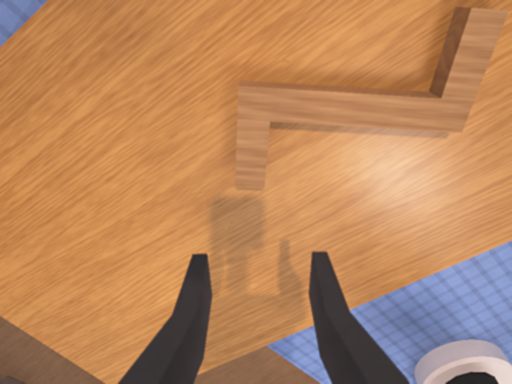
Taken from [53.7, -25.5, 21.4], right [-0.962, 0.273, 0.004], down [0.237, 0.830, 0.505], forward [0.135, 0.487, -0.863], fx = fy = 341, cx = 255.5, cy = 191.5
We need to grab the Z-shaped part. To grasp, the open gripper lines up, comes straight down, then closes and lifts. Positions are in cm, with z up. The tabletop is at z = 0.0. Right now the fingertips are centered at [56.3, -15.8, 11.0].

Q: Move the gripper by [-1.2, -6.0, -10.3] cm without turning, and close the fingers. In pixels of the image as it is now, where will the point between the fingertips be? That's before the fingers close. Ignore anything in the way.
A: [249, 71]

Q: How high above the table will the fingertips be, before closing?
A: 0.7 cm

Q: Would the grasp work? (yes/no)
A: no
